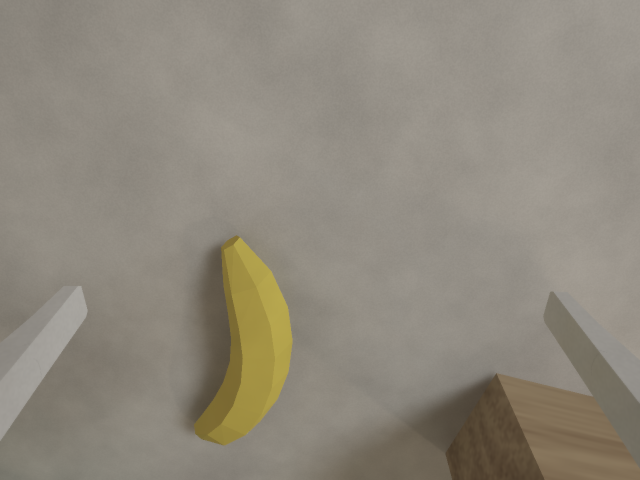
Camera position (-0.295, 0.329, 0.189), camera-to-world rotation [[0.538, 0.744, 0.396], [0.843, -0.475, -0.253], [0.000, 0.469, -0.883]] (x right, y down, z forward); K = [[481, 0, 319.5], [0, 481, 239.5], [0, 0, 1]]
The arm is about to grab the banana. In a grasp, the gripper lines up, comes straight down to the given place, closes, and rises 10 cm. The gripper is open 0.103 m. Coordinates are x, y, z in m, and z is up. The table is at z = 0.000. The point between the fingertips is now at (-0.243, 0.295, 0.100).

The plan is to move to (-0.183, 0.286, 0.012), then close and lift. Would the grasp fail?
Yes
